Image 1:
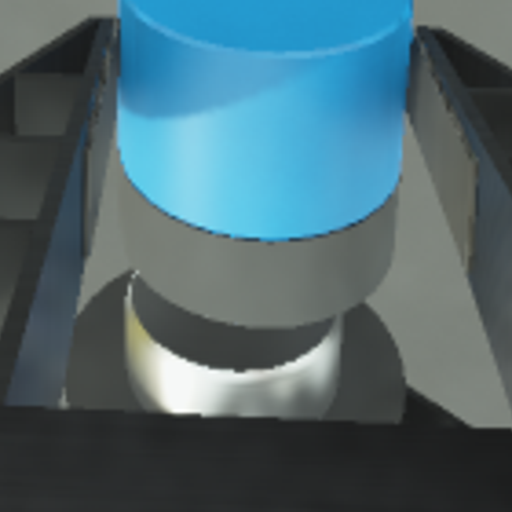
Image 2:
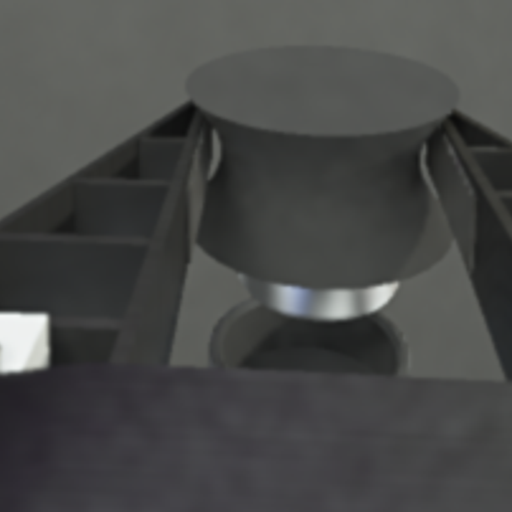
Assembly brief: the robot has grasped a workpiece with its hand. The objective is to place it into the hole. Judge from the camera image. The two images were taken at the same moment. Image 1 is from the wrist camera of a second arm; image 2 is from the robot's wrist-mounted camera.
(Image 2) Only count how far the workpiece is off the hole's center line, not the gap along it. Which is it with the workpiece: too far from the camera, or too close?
Too far from the camera, 3 mm.
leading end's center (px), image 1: (233, 293)
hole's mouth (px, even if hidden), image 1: (255, 230)
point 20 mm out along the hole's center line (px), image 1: (250, 352)
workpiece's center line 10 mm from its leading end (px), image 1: (232, 353)
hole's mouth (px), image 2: (308, 343)
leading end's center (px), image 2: (317, 274)
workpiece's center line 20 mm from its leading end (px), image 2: (318, 171)
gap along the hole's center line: 12 mm
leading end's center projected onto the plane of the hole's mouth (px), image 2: (316, 334)
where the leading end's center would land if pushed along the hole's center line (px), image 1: (236, 220)
